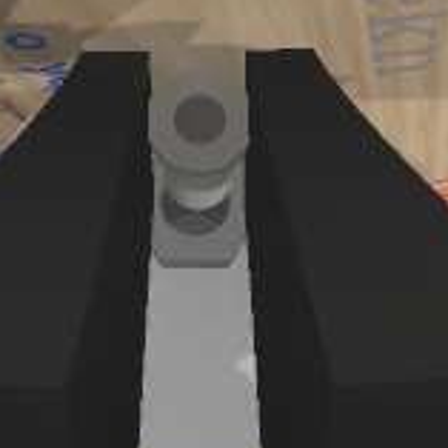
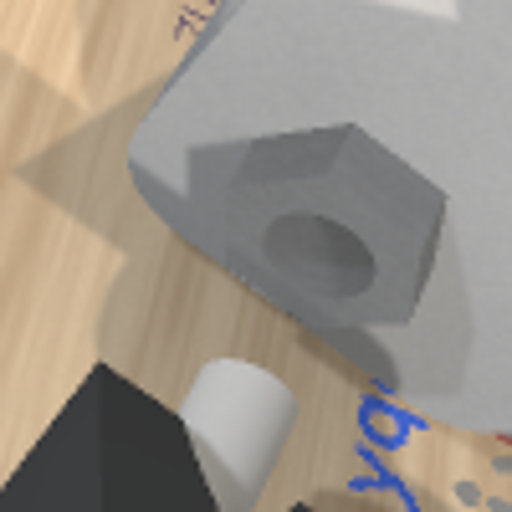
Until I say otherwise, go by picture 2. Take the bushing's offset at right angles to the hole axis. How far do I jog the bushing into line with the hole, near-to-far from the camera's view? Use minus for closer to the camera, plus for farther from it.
+0.7 mm

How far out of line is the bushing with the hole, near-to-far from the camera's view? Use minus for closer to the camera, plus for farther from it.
-0.7 mm
